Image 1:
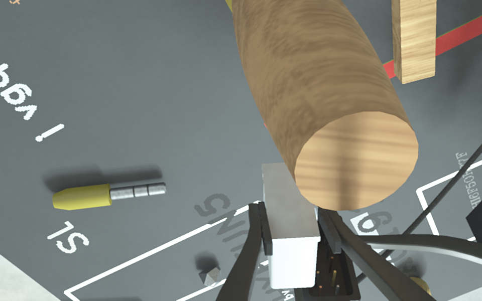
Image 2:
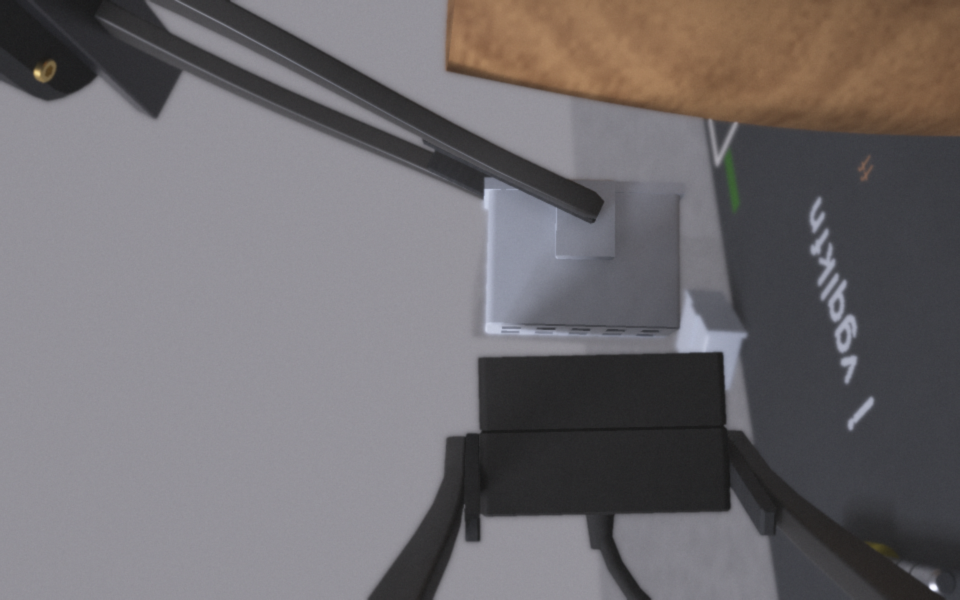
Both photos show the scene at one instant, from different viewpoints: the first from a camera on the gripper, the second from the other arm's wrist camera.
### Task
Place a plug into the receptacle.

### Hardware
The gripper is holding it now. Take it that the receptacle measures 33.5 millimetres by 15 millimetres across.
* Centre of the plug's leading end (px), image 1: (287, 249)
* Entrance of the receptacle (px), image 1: (324, 255)
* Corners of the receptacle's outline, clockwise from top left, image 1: (297, 220), (337, 219), (354, 295), (309, 297)
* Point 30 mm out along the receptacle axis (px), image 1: (332, 198)
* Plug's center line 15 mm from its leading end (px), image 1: (288, 219)
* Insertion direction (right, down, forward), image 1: [0.02, 0.75, 0.66]
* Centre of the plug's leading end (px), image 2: (579, 331)
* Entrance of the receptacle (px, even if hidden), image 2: (594, 358)
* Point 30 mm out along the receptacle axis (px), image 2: (588, 176)
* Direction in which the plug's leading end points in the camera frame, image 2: [-0.02, 0.99, -0.15]
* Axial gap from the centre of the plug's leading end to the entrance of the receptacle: 0.57 cm
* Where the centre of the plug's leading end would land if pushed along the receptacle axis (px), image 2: (580, 363)
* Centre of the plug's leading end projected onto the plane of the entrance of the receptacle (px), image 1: (286, 258)
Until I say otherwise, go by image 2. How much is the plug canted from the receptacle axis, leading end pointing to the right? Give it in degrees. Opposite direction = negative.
-2
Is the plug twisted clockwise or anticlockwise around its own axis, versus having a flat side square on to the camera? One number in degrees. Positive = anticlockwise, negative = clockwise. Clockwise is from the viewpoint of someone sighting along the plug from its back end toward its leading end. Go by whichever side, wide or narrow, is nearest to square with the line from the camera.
+5
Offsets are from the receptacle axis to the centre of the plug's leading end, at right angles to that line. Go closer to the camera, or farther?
Closer.
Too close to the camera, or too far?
Too far.
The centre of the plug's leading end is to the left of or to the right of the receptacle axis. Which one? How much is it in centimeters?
0.23 cm left
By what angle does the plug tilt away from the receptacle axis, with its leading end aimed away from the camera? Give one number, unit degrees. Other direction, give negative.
-2
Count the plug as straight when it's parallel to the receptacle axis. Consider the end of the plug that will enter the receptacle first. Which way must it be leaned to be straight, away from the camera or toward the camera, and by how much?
Away from the camera, 2°
